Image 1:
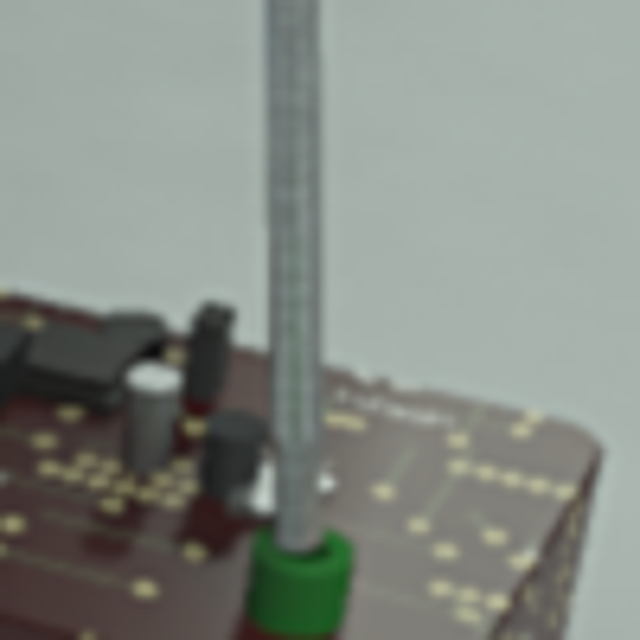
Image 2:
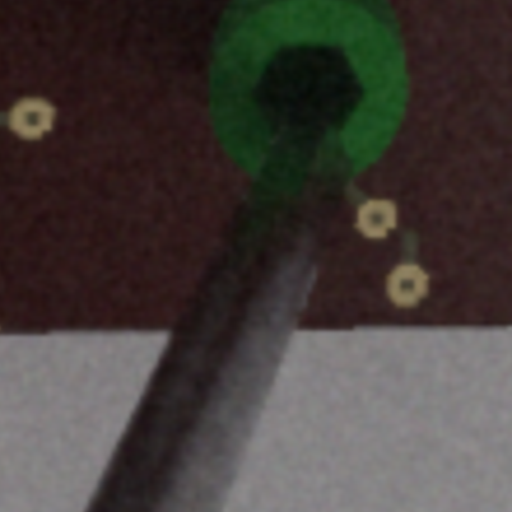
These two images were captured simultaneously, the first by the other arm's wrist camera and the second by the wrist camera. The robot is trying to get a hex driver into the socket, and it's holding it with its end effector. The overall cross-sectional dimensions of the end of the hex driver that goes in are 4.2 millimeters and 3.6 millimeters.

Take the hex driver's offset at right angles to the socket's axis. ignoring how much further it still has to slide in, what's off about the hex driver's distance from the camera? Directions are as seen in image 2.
it's too far

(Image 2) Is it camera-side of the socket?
No.

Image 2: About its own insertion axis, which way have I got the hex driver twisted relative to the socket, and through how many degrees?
Counterclockwise, through 4.3 degrees.

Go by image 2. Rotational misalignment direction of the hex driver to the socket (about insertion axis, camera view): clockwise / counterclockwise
counterclockwise

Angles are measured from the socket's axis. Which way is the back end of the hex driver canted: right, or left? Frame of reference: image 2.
It's canted left.

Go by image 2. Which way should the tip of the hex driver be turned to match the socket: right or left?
Left

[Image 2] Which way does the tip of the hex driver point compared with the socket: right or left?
Right
